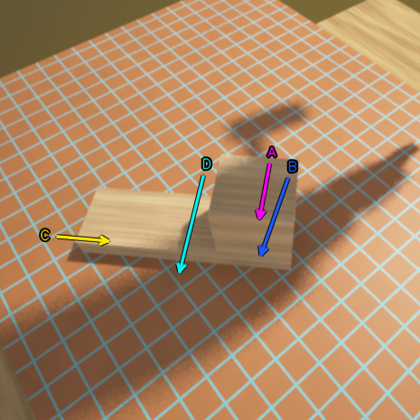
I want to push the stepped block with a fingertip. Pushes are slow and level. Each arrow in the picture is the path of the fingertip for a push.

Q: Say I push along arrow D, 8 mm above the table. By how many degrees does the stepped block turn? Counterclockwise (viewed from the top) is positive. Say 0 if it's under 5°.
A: 52
